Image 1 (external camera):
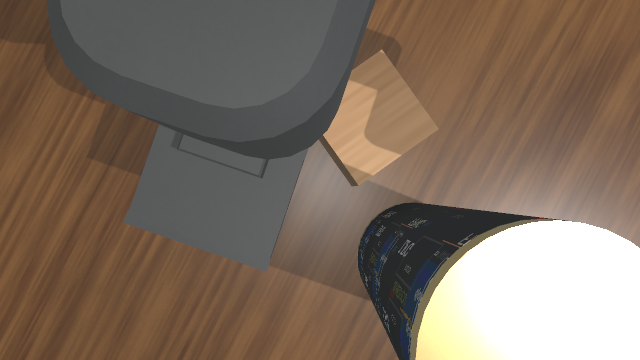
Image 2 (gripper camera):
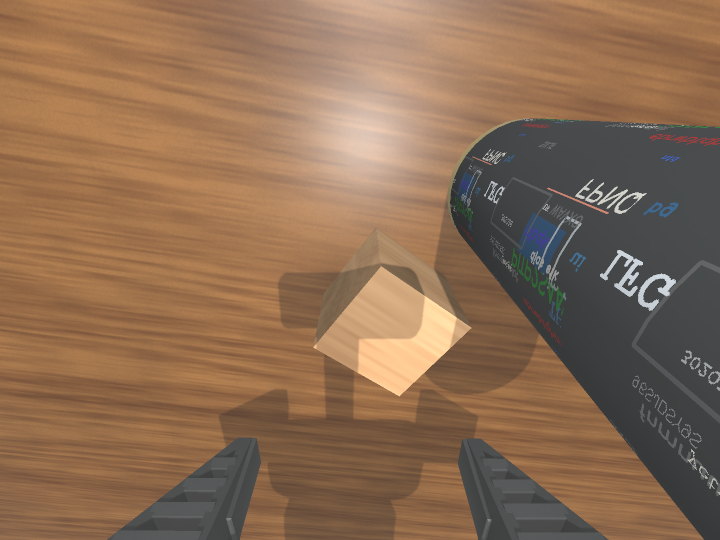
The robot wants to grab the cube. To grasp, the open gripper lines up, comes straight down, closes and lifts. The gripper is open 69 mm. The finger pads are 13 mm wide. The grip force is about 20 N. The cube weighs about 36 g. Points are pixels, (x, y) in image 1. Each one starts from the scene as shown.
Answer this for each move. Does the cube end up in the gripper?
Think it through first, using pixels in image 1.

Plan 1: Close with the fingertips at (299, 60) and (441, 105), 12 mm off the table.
Way in: clear.
The fingers overlap it by 28 mm from their tips.
They meet a corner or a slope.
That's too steep for friction to hold.
Answer: No.

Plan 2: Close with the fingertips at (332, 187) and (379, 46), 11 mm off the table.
Way in: clear.
The fingers overlap it by 28 mm from their tips.
Width at the pads: 53 mm
Once gripped, the pads press on it about 5° from head-on.
Weight: about 36 g
Center of mass: (365, 124), 5 mm horizontally from the middle of where it's gripped
The pads can hold that.
Answer: Yes.
